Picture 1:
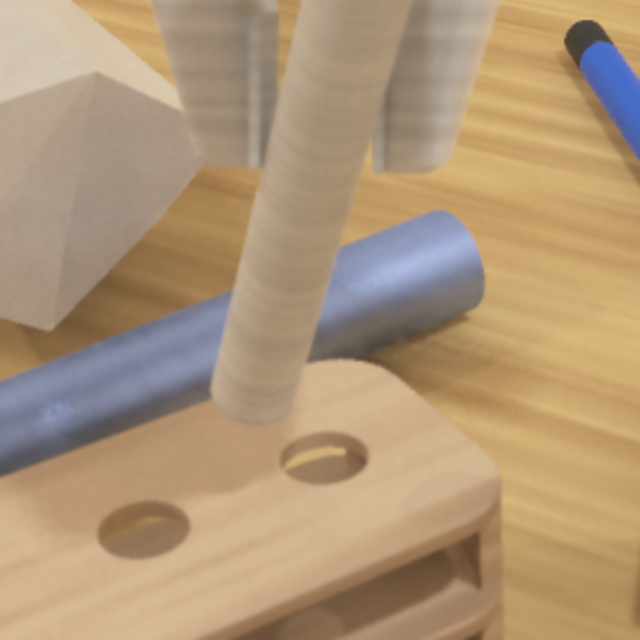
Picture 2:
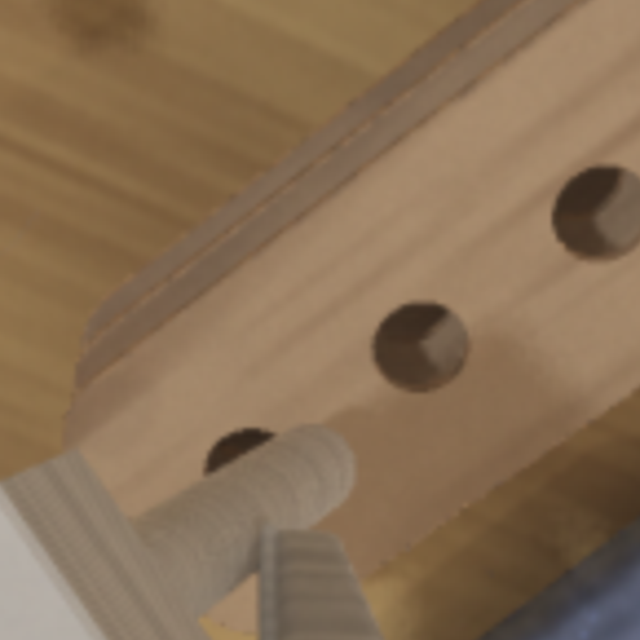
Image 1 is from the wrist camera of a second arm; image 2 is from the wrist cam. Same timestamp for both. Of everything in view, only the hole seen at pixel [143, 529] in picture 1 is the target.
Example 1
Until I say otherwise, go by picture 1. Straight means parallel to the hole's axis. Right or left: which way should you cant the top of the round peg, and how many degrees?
Left, 12.2 degrees

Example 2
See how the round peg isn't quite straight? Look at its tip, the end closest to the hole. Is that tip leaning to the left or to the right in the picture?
Left

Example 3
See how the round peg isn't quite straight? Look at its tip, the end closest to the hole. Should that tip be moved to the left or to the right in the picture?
Right

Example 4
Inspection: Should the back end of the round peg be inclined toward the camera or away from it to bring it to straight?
The back end should be inclined 19.1° away from the camera.

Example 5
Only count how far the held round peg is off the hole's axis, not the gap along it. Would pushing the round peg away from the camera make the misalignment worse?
Yes

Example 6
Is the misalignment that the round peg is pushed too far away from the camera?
Yes

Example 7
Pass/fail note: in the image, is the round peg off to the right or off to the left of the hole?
Off to the right

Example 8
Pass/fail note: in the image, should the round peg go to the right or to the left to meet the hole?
To the left
